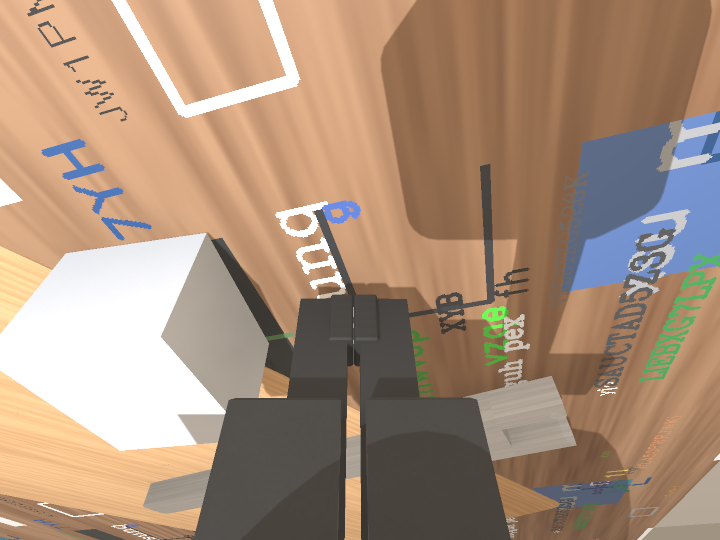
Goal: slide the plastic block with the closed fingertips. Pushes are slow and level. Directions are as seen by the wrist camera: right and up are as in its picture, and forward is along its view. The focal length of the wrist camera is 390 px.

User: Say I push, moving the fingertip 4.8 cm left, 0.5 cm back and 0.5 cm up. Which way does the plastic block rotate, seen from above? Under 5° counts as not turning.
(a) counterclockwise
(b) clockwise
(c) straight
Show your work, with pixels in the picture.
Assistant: The push goes from (353, 308) to (179, 292).
In the picture, it goes mostly left.
The center of mass is at (160, 348). Projected to the push's height, it's at (169, 328).
The push's line passes above the center of mass.
Pushing left, above the center of mass, turns it counterclockwise.
Answer: a

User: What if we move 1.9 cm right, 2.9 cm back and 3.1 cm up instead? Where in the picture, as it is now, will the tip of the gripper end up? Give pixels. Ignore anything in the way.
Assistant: (438, 178)

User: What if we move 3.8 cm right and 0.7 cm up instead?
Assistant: (486, 285)
